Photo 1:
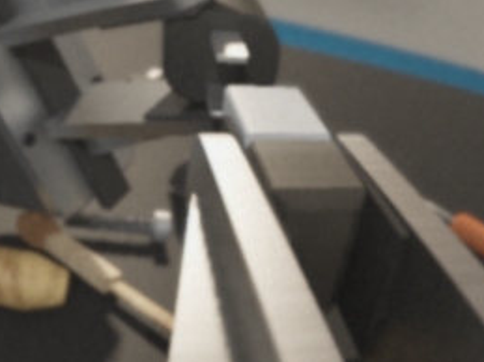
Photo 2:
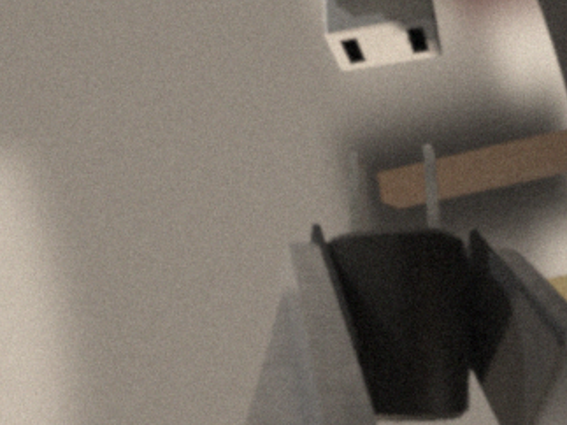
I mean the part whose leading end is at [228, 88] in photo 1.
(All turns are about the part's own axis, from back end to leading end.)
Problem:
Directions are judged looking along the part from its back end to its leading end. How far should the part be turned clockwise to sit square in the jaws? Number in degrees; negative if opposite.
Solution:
27
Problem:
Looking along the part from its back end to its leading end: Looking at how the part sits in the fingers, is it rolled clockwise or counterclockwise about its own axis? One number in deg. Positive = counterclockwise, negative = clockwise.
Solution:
27
